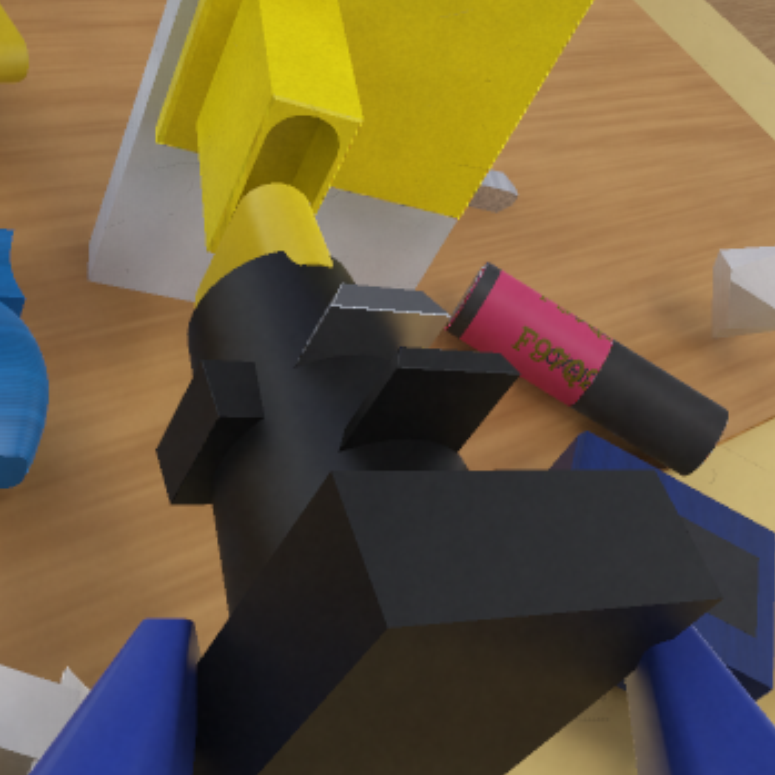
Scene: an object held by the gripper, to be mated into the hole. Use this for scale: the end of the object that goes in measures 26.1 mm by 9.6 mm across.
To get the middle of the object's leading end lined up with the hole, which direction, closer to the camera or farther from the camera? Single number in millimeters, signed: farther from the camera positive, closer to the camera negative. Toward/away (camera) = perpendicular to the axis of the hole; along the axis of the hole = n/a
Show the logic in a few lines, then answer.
Tip at [247, 252], hole at [281, 190]
Gap along the axis ≈ 19.1 mm
Pushed straight in, it lands at [237, 161]
Its miss has a component of 33.1 px closer to the camera
Scale that way ≈ 5.43 px/mm
Offset = 33.1 / 5.43 = 6.1 mm
Final answer: 6.1

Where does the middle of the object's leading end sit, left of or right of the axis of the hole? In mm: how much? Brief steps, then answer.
Tip at [247, 252], hole at [281, 190]
Gap along the axis ≈ 19.1 mm
Pushed straight in, it lands at [237, 161]
Its miss has a component of 39.9 px left
Scale that way ≈ 6.85 px/mm
Offset = 39.9 / 6.85 = 5.8 mm
Final answer: left, 5.8 mm

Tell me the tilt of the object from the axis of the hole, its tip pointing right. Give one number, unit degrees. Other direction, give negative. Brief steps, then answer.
Tip at [247, 252]
50 mm back along its center line: [362, 571]
If it were straight, that would be at [282, 569]
The difference has a component of 79.8 px right
At about 9.06 px/mm, that's 79.8 / 9.06 = 8.8 mm
Its rear end leans asin(8.8 / 50) = 10° that way, so its tip points left
Final answer: -10

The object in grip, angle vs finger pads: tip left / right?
left

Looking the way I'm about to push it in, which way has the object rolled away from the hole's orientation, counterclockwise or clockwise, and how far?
Clockwise, 2°.

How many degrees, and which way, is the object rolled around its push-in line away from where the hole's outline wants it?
2° clockwise.

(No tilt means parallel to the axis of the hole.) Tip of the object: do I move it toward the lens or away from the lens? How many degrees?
Away from the lens, 5°

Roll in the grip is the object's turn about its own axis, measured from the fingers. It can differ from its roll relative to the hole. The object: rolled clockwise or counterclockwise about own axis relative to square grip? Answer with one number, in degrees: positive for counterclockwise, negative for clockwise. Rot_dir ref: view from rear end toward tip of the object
-27
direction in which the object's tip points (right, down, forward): [-0.31, -0.80, 0.51]
